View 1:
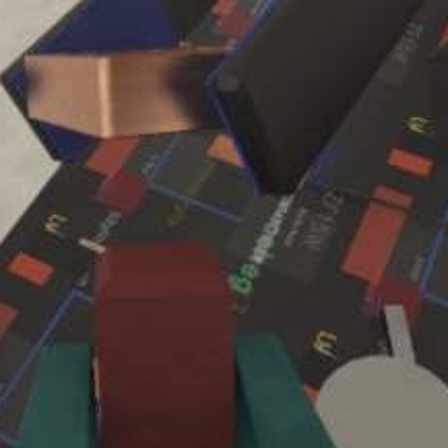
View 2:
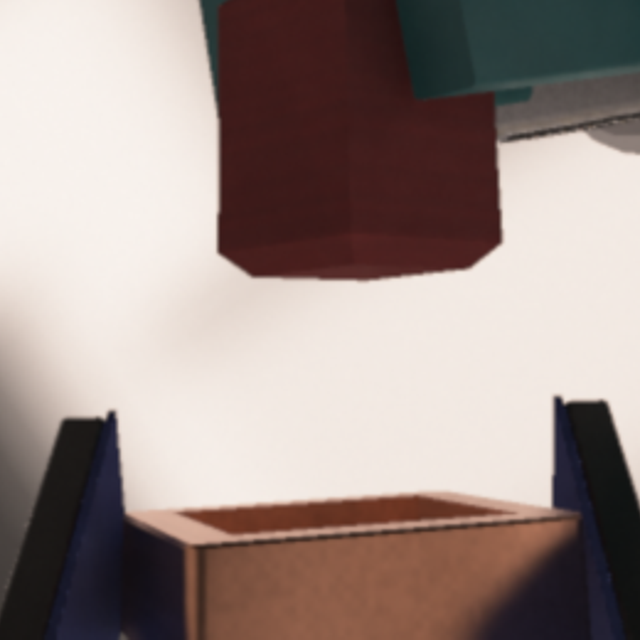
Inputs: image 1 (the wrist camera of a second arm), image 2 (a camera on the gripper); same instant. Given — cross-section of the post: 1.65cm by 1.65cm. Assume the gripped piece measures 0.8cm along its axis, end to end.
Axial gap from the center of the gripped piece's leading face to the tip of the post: 17.4 mm
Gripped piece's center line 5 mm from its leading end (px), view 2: (338, 587)
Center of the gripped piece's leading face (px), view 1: (162, 117)
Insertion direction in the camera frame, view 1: [0.03, 0.97, 0.22]
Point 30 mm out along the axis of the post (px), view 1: (150, 16)
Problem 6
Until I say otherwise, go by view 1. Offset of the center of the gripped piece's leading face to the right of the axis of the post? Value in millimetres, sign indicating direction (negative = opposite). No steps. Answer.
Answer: 1.1
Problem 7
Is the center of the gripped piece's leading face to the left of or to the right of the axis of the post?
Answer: Right
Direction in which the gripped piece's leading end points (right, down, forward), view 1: [0.03, 0.97, 0.23]
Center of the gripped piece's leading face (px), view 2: (336, 512)
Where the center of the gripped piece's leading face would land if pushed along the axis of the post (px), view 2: (331, 270)
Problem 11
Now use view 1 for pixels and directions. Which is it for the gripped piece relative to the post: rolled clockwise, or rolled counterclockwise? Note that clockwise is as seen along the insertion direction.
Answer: Counterclockwise
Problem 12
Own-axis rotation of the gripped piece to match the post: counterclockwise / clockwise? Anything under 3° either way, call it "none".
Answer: Clockwise
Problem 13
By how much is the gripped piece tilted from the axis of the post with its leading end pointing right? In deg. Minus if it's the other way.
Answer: 0
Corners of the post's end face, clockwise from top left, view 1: (110, 245), (201, 241), (213, 270), (110, 275)
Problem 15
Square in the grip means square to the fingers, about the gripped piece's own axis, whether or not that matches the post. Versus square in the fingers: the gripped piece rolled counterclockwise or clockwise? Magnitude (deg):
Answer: Clockwise, 18°
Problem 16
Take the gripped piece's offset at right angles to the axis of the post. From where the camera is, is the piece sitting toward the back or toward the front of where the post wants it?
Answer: back
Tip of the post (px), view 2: (360, 273)
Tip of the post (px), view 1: (158, 257)
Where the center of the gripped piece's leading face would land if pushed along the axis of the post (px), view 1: (166, 247)
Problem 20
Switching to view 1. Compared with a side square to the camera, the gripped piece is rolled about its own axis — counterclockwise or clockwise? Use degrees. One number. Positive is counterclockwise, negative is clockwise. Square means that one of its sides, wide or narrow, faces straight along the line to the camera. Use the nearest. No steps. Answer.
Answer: 27
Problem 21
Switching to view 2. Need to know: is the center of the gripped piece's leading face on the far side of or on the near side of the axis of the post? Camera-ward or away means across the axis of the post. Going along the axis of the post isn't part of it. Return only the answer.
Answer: Near side
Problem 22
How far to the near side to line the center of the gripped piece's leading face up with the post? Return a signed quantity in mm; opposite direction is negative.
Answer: -3.8
